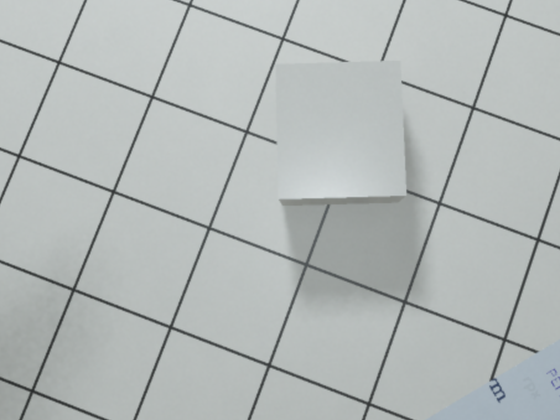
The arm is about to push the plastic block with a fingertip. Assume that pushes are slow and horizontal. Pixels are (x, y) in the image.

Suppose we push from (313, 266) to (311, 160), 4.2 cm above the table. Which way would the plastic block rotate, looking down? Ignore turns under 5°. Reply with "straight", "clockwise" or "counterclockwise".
clockwise
